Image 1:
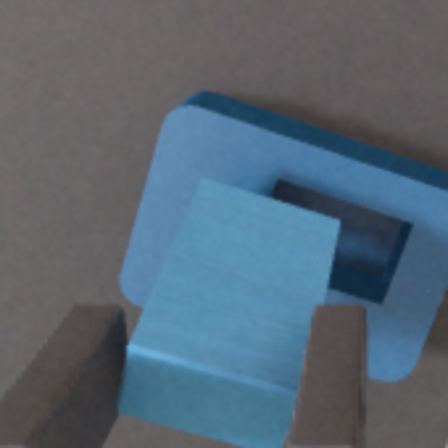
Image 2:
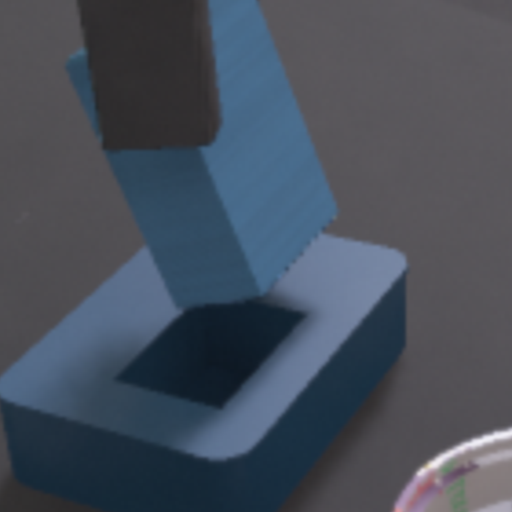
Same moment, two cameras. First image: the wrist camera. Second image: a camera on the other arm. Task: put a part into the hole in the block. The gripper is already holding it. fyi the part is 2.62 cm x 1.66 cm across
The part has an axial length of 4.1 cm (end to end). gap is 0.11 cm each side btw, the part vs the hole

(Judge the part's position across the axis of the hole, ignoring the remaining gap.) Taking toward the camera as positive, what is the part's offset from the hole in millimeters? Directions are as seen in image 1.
2.3 mm
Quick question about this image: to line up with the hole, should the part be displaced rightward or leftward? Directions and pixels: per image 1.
It should be displaced rightward.
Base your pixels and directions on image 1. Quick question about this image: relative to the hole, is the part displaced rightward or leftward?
It's displaced leftward.
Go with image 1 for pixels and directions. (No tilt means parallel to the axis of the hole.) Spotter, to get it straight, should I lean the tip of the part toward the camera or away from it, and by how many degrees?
Away from the camera, 21°
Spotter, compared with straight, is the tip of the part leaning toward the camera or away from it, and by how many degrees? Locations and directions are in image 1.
Toward the camera, 21°
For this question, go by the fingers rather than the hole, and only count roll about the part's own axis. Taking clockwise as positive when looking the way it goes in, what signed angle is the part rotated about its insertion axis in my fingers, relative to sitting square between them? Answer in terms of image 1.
19°
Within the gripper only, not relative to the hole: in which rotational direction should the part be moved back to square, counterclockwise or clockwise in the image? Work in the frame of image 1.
Counterclockwise
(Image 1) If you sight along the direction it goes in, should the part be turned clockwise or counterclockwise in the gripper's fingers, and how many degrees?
Counterclockwise, 19 degrees
